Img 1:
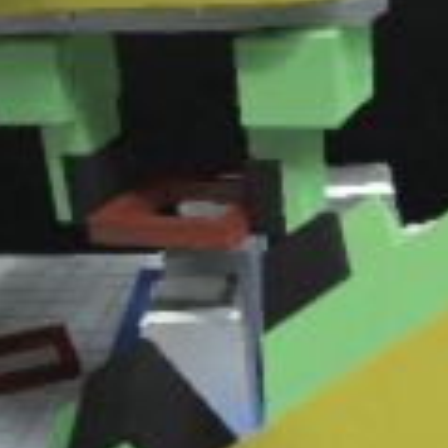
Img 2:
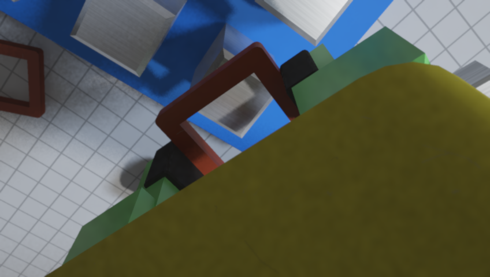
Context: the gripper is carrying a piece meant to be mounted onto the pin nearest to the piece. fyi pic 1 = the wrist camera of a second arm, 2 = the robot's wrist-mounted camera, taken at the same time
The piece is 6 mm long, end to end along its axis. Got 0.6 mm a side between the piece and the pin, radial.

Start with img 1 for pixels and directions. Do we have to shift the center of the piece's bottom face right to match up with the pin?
No

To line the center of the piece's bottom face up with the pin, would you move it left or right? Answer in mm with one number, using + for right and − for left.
-2

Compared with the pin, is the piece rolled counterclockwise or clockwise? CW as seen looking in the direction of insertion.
Clockwise

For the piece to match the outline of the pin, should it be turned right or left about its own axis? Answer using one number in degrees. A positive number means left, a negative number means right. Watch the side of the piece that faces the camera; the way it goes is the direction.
-19

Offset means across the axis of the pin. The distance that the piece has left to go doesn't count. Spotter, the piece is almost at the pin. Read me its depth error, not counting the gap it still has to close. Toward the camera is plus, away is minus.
+3 mm

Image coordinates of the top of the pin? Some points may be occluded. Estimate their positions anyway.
[194, 292]

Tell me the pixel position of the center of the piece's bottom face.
[192, 220]

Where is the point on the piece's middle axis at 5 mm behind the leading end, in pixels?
[189, 201]

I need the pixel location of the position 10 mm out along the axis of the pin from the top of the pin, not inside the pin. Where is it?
[189, 256]

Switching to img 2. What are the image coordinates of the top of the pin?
[232, 98]

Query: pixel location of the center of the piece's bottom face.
[243, 124]

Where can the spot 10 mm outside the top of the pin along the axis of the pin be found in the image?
[232, 110]

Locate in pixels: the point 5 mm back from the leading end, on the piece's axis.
[243, 132]

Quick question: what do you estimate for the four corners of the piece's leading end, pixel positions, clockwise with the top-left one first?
[156, 112], [258, 38], [328, 136], [232, 193]

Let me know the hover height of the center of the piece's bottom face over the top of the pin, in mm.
20 mm

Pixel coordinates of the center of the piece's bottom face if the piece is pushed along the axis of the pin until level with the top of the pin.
[243, 98]

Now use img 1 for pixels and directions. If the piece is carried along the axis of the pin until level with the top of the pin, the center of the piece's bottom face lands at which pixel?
[201, 296]
